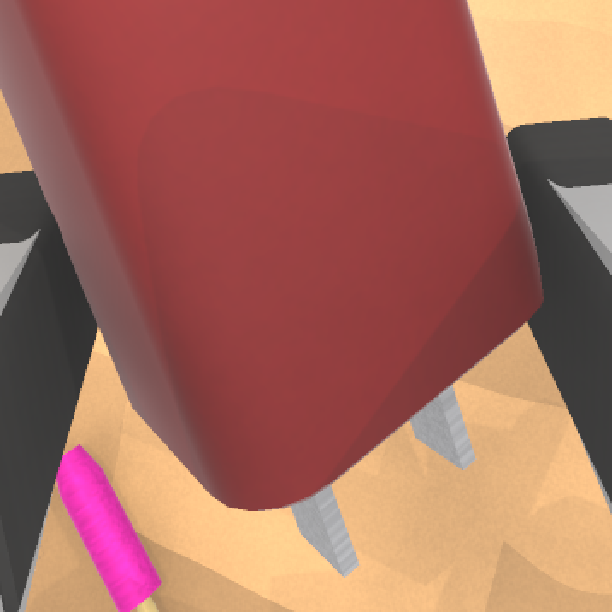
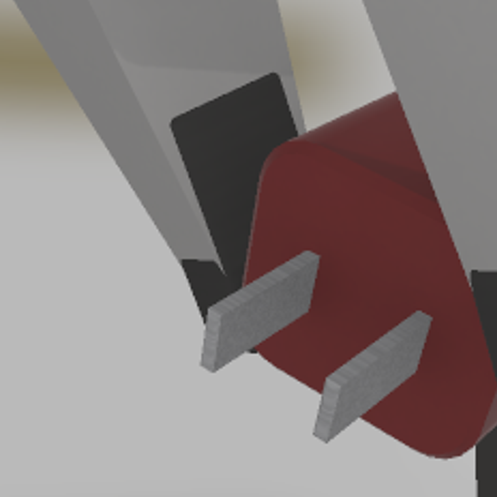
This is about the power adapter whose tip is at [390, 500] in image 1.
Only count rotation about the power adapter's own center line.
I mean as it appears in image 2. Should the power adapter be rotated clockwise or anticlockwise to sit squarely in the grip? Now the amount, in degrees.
Anticlockwise, 30.7°
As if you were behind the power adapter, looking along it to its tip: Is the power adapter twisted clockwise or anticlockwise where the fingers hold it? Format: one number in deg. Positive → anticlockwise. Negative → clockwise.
30.7
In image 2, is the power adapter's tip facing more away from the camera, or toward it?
Toward
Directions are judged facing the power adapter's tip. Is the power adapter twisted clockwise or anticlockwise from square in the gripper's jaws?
Clockwise
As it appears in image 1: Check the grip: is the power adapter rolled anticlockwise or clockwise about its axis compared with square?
Anticlockwise
